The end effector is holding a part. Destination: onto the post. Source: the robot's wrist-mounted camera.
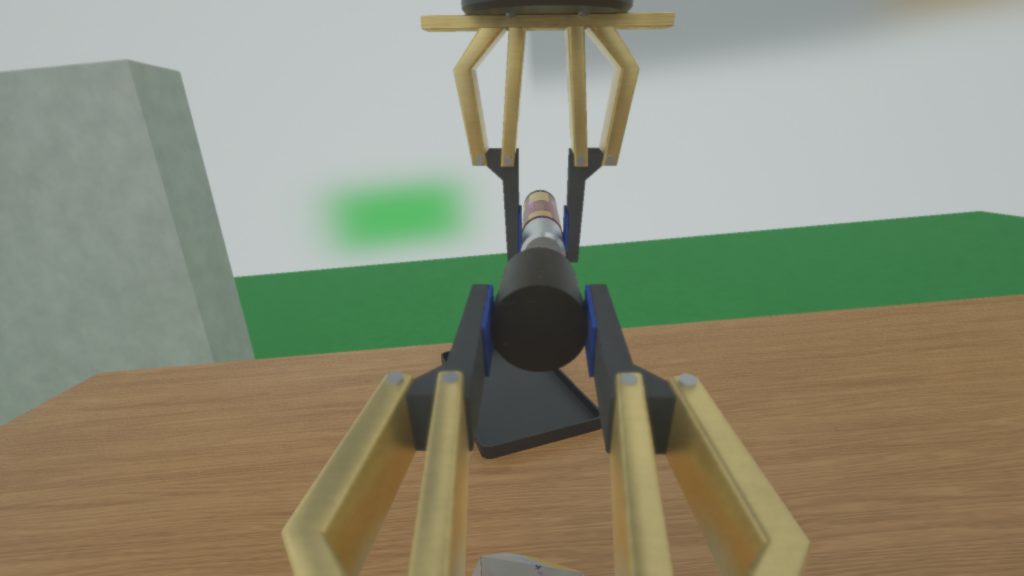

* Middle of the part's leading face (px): (538, 282)
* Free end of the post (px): (543, 254)
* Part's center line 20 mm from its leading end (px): (538, 302)
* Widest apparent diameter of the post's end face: 38 px
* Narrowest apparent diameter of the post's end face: 36 px
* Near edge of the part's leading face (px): (537, 246)
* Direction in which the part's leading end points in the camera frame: [0.05, -0.40, 0.92]
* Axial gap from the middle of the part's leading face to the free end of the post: 60.0 mm
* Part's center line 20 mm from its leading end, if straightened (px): (539, 300)
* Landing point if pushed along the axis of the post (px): (537, 244)

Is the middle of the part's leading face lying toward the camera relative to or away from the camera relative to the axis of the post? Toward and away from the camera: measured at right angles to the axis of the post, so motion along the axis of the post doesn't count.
Toward

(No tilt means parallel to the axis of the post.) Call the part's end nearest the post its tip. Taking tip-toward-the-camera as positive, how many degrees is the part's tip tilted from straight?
3 degrees

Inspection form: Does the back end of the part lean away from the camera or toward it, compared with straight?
The back end leans 3° away from the camera.
